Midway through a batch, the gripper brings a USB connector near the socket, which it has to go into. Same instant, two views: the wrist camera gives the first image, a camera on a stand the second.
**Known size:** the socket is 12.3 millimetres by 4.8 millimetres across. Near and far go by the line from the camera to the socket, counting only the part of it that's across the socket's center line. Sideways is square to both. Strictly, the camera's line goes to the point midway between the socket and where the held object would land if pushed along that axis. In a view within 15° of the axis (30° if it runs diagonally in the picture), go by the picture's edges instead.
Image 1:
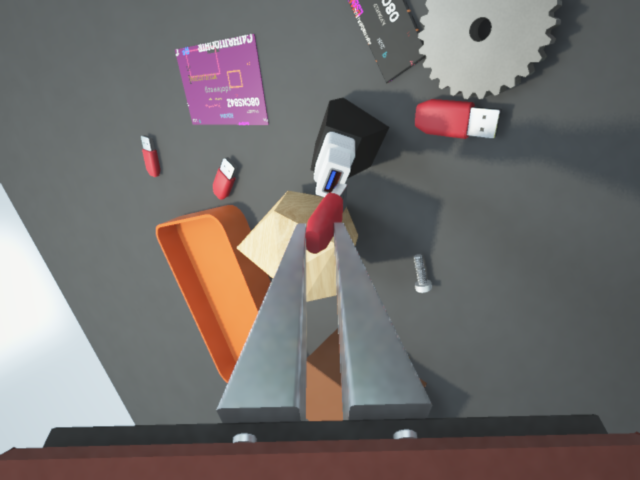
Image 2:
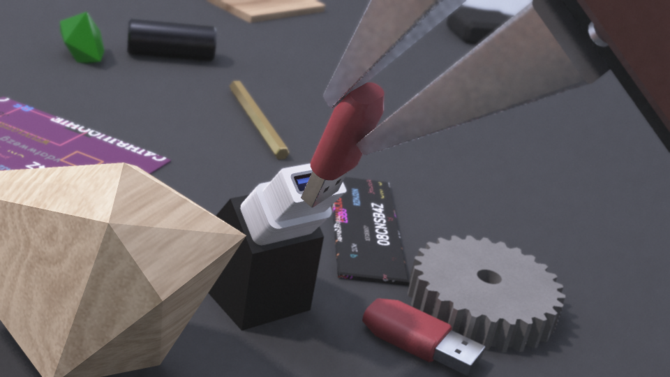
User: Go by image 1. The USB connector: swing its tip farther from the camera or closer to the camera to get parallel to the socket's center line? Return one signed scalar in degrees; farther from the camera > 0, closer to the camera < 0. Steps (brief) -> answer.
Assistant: Tip at [342, 195]
30 mm back along its center line: [319, 231]
If it were straight, that would be at [339, 239]
The difference has a component of 4.0 px closer to the camera
At about 1.92 px/mm, that's 4.0 / 1.92 = 2.1 mm
Its tail end leans asin(2.1 / 30) = 4° that way, so its tip points farther from the camera
=> -4

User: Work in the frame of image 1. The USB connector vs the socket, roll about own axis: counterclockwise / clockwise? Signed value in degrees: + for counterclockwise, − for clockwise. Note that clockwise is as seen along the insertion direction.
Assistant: 18

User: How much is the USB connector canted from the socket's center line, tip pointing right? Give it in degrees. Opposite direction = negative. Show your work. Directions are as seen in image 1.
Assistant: Tip at [342, 195]
30 mm back along its center line: [319, 231]
If it were straight, that would be at [339, 239]
The difference has a component of 20.9 px left
At about 2.55 px/mm, that's 20.9 / 2.55 = 8.2 mm
Its tail end leans asin(8.2 / 30) = 16° that way, so its tip points right
=> 16

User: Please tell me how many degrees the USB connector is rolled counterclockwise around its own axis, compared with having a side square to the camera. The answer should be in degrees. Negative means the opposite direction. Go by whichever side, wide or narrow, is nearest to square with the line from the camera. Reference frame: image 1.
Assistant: 26

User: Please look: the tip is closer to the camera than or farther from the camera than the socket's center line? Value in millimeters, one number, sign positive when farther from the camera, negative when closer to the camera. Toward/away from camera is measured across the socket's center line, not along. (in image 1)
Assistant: 4.4

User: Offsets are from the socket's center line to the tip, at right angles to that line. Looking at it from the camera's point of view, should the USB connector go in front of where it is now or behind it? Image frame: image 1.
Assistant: front
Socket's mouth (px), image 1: [332, 181]
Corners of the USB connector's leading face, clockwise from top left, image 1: [337, 182], [347, 184], [346, 207], [337, 205]
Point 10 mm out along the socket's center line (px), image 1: [331, 194]
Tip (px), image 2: [319, 194]
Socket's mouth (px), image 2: [314, 180]
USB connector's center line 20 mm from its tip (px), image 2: [343, 143]
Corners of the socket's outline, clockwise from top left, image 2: [293, 176], [328, 169], [335, 184], [299, 191]
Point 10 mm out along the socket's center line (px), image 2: [330, 163]
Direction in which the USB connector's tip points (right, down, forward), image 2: [-0.33, 0.68, 0.66]
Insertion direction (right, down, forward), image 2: [-0.47, 0.45, 0.76]
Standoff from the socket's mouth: 3.6 mm
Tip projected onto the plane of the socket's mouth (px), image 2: [313, 200]
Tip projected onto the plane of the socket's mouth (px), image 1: [342, 190]
